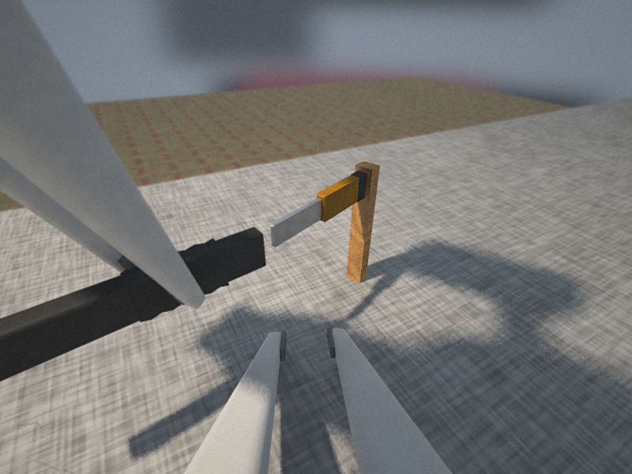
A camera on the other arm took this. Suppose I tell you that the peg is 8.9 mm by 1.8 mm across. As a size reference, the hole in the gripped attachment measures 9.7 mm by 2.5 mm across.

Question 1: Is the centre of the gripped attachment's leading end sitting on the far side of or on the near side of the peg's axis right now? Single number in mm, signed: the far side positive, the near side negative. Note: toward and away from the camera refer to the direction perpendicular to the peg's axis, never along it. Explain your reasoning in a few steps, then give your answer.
Leading end at (260, 246), peg at (272, 236)
Gap along the axis ≈ 4.4 mm
Pushed straight on, it lands at (269, 240)
Its miss has a component of 4.1 px to the far side
Scale that way ≈ 1.65 px/mm
Offset = 4.1 / 1.65 = 2.5 mm
So: 2.5
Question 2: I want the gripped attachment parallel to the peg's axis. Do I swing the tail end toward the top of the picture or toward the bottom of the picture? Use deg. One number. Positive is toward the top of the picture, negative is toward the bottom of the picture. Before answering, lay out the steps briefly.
Leading end at (260, 246)
50 mm back along its center line: (94, 312)
If it were straight, that would be at (109, 335)
The difference has a component of 28.5 px toward the top of the picture
At about 3.97 px/mm, that's 28.5 / 3.97 = 7.2 mm
Its tail end leans asin(7.2 / 50) = 8° that way, so its leading end points toward the bottom of the picture
So: -8
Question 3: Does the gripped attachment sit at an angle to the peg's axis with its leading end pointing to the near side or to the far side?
Near side
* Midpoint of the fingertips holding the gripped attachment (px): (172, 291)
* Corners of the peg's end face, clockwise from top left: (270, 226), (272, 226), (273, 246), (271, 245)
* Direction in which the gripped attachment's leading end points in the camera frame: [0.79, -0.33, 0.51]
